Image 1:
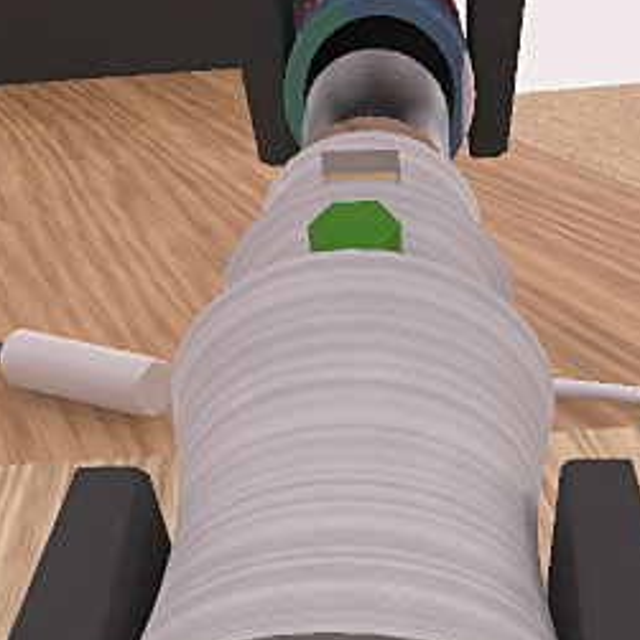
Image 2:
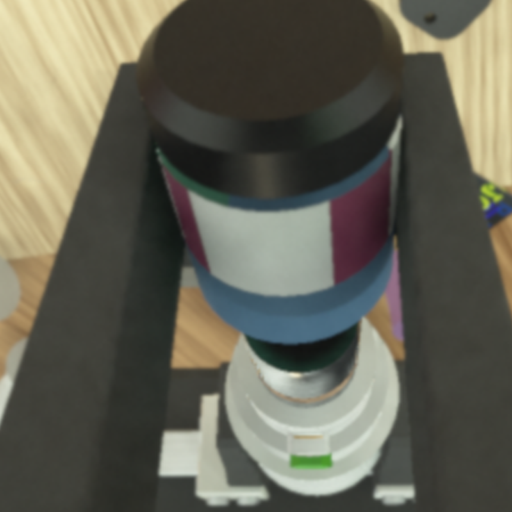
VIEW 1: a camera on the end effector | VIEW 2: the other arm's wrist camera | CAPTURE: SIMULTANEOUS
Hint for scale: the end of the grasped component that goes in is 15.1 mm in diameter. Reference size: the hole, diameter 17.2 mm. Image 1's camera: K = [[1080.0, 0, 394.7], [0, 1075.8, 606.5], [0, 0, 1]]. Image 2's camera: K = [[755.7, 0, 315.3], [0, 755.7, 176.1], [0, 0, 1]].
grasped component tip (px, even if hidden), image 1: [376, 118]
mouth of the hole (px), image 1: [379, 99]
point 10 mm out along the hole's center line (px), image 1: [378, 123]
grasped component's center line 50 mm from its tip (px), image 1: [361, 454]
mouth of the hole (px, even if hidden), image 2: [294, 255]
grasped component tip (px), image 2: [299, 313]
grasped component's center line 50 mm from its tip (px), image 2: [312, 392]
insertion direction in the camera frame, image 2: [-0.05, -0.65, -0.76]
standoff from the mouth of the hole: 11 mm
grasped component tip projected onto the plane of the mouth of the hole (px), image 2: [293, 262]
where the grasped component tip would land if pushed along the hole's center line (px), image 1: [377, 91]
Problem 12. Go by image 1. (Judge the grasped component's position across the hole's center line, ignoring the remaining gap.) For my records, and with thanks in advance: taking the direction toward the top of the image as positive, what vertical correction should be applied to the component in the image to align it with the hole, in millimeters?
-1 mm
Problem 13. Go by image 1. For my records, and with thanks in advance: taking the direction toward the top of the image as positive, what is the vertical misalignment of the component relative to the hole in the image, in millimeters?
+1 mm
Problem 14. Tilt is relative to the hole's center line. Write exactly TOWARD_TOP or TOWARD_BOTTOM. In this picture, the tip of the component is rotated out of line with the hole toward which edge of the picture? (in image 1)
TOWARD_TOP
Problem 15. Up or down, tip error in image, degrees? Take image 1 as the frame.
Up 14°
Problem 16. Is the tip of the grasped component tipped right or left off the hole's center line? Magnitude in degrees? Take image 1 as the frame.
right, 1 deg
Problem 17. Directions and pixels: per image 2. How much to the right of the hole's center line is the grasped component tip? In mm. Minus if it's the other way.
0
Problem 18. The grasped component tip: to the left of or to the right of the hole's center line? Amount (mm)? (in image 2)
0 mm
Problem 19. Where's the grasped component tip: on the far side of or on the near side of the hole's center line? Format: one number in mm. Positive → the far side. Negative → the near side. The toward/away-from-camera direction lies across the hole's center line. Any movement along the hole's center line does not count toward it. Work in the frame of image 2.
-1
